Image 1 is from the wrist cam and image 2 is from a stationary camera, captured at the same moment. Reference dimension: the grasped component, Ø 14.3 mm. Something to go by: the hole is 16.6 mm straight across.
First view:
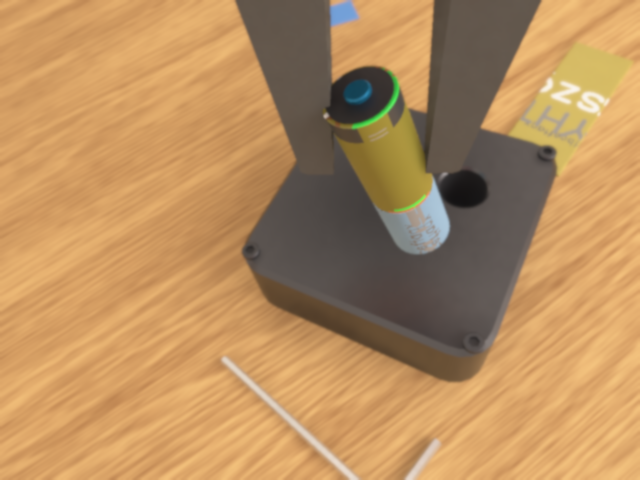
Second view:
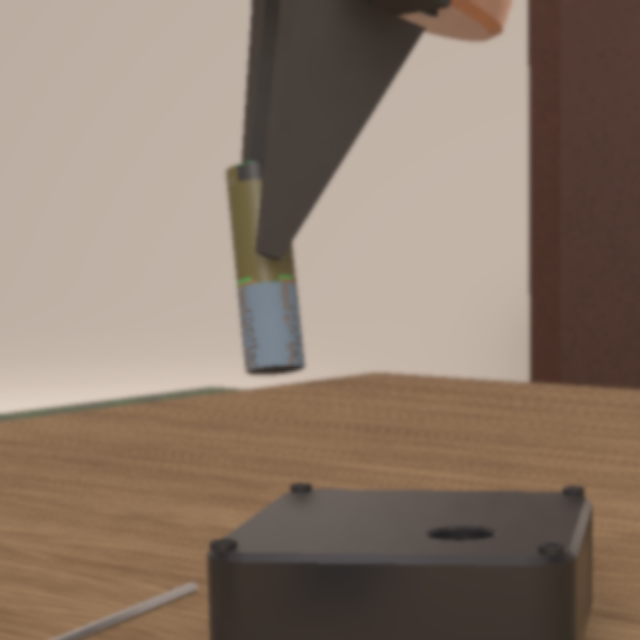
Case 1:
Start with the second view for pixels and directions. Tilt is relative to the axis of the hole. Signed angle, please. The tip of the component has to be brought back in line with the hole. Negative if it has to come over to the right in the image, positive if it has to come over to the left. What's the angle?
5°

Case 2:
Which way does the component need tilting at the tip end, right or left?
Left
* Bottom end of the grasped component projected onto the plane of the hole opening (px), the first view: [415, 294]
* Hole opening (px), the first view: [463, 186]

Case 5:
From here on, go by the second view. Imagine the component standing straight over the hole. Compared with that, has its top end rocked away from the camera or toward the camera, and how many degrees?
Away from the camera, 14 degrees.

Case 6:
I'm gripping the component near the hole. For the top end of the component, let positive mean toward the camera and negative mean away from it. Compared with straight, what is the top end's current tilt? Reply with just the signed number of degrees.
-14
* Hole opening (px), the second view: [461, 533]
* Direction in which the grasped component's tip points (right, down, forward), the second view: [0.12, 0.99, -0.07]
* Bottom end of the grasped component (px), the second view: [275, 370]
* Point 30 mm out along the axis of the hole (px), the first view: [474, 128]
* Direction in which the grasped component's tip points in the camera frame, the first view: [0.37, 0.46, 0.81]
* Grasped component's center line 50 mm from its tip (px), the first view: [358, 94]
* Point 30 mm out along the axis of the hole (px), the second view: [460, 411]
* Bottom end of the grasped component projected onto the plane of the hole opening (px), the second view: [280, 531]

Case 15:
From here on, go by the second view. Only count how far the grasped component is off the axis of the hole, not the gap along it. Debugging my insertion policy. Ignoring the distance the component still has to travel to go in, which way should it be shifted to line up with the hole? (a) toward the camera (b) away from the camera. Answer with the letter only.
a

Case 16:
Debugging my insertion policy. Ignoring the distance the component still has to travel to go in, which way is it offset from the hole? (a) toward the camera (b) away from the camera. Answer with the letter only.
b
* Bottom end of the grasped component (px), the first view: [420, 229]
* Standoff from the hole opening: 39.5 mm

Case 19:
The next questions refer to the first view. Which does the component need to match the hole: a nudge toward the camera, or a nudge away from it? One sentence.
It needs a nudge away from the camera.

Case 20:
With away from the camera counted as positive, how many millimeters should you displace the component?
43.4 mm
